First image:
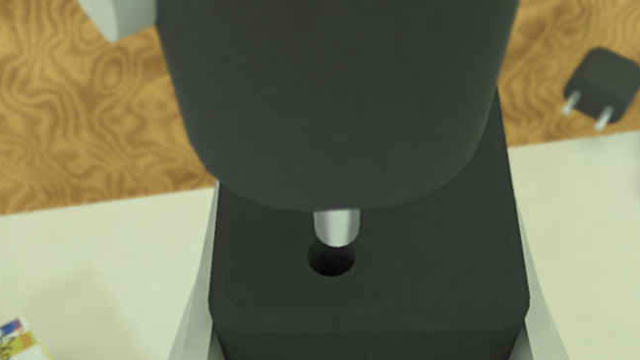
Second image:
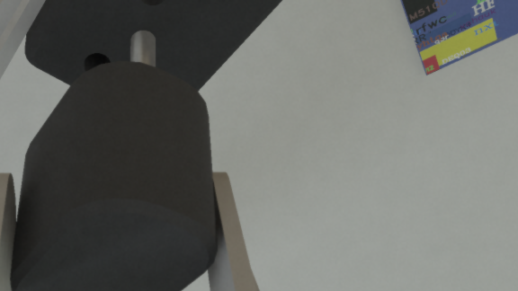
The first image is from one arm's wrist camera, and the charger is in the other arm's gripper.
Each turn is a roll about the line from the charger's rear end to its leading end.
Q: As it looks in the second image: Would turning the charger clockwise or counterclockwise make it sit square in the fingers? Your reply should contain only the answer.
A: Counterclockwise
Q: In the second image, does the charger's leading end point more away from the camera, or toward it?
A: Away
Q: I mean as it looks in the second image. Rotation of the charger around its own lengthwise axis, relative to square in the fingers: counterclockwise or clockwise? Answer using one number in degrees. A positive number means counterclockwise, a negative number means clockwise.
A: -29
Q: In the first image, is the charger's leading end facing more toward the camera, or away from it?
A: Away
